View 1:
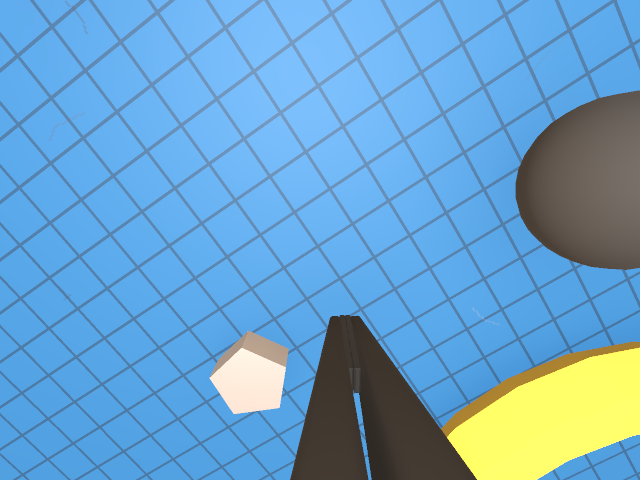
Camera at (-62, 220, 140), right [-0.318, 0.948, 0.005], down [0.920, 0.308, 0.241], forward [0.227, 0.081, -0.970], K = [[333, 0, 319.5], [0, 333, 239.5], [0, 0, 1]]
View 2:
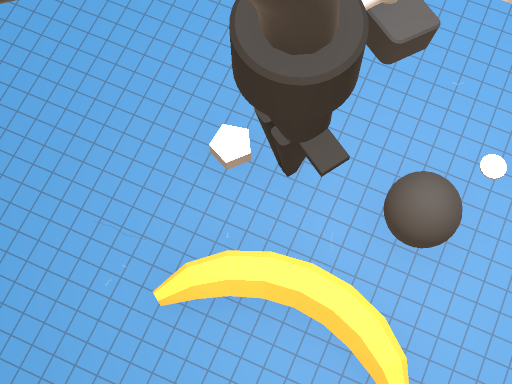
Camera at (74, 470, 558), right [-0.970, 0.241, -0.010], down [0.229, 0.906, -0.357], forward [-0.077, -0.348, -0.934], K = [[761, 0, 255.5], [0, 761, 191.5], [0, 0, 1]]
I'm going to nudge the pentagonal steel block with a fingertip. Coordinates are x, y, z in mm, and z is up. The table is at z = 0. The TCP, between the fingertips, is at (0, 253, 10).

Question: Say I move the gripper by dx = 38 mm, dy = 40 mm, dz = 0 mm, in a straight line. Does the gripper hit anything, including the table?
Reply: No.
